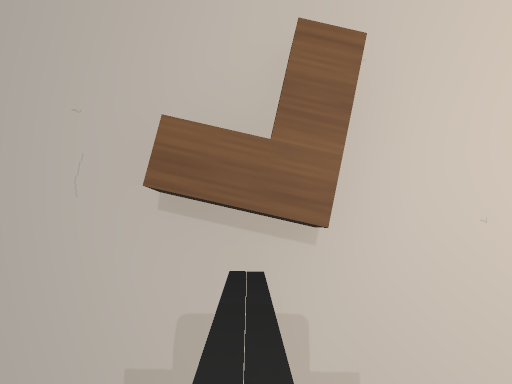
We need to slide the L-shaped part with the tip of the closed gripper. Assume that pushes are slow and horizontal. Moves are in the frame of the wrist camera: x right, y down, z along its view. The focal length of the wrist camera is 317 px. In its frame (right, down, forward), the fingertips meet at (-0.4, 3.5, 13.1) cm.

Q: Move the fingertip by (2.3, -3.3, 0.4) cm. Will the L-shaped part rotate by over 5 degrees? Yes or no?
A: Yes

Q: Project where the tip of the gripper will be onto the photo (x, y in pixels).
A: (300, 196)

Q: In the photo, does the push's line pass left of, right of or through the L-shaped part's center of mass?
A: Right of it

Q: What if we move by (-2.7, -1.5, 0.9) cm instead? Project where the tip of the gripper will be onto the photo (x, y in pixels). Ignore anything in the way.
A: (184, 236)
